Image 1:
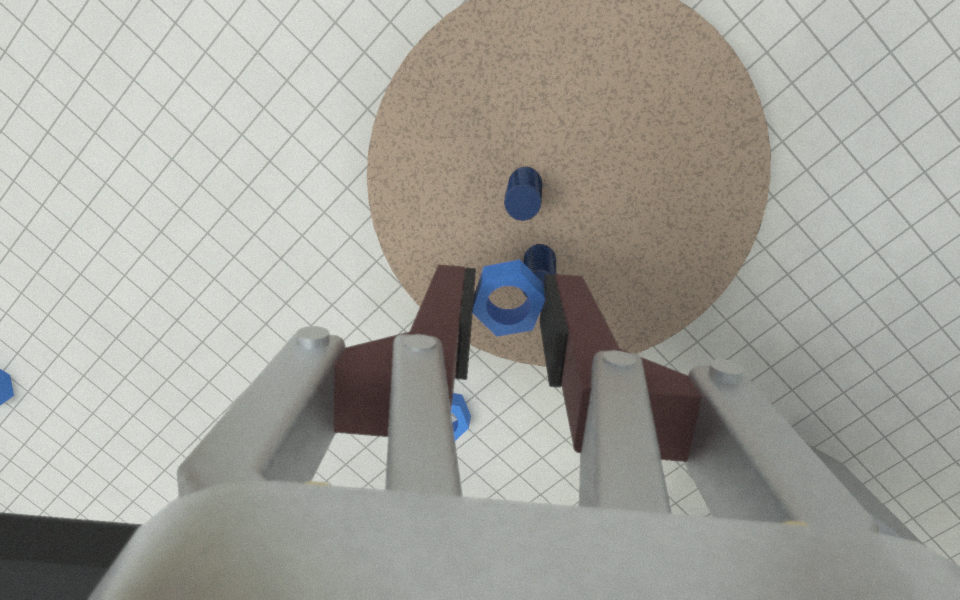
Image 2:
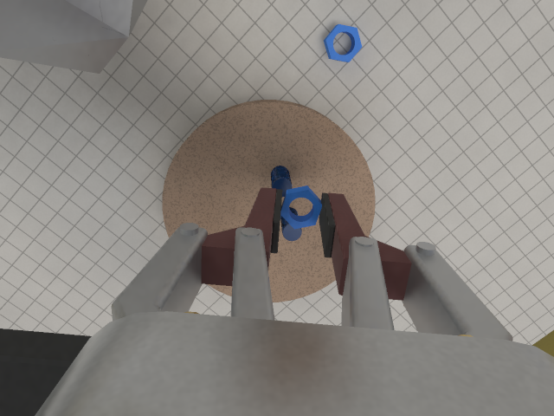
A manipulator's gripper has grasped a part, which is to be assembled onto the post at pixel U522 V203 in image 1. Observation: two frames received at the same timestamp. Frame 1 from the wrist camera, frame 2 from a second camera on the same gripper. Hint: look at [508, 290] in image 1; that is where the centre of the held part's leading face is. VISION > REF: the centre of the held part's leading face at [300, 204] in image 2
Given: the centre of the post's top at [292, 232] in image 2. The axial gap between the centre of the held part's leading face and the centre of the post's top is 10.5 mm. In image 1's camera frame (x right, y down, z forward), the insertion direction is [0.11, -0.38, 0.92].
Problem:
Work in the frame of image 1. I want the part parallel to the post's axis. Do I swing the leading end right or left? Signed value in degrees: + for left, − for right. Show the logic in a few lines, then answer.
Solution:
Leading end at [508, 290]
10 mm back along its center line: [508, 313]
If it were straight, that would be at [505, 309]
The difference has a component of 3.7 px right
At about 5.23 px/mm, that's 3.7 / 5.23 = 0.7 mm
Its back end leans asin(0.7 / 10) = 4° that way, so its leading end points left
=> -4

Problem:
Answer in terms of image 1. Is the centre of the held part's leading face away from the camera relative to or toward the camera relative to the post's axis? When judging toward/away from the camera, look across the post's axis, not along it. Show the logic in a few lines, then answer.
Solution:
Image 1: leading end at [508, 290], post at [522, 203]
Image 2: leading end at [300, 204], post at [292, 232]
Let g be the gap along the axis, d the offset away from image 1's camera, and s the offset to the right in image 1
s ≈ -0.5 mm
In image 1 it looks 17.9 mm out along the axis: 0.25 g + 0.97 d + 0.01 s = 17.9
In image 2 it looks -9.4 mm out along the axis: 0.41 g - 0.88 d - 0.25 s = -9.4
Solving: g = 10.6 mm, d = 15.7 mm
=> away

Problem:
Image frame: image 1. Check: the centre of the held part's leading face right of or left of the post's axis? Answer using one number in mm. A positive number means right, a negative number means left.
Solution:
-0.5
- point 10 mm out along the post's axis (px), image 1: [520, 216]
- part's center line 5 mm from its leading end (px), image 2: [301, 208]
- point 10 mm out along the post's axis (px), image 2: [293, 243]
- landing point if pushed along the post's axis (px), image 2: [298, 195]
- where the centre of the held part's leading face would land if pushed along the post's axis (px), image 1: [510, 272]
